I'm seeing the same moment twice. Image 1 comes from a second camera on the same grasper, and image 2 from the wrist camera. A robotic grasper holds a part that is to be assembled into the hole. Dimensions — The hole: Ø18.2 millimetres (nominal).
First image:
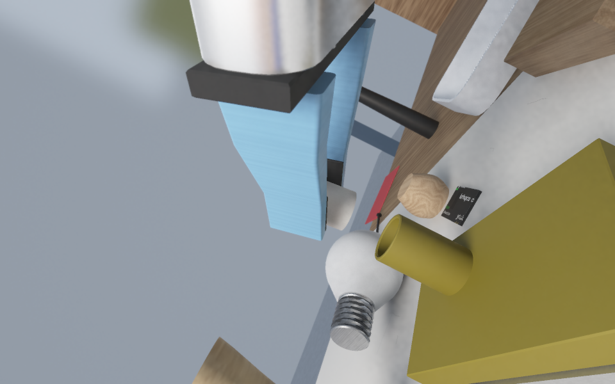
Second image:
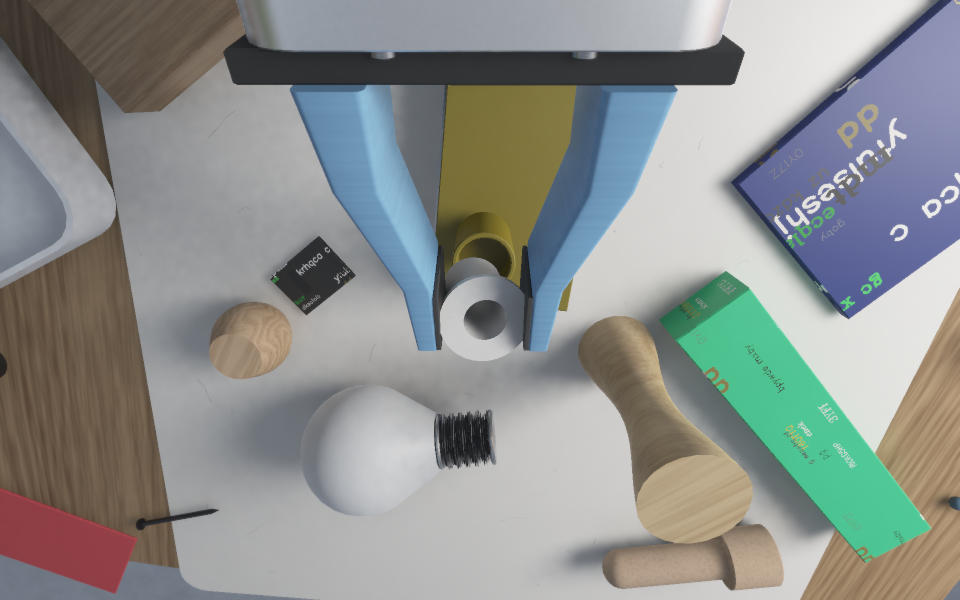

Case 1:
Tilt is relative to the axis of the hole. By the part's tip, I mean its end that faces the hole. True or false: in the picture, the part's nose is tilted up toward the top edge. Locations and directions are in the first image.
True
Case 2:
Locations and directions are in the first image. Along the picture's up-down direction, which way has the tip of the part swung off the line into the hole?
Upward
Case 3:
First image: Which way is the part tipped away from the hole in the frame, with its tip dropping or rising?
rising
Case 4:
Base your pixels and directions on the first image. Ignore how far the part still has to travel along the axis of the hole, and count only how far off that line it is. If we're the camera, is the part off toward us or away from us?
away from us
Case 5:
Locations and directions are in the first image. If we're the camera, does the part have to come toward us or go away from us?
toward us
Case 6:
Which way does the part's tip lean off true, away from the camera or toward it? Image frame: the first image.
Away
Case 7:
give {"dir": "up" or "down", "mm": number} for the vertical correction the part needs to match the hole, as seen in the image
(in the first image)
{"dir": "down", "mm": 2}
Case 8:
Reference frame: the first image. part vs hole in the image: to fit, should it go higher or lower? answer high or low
low
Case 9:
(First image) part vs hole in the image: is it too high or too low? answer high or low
high
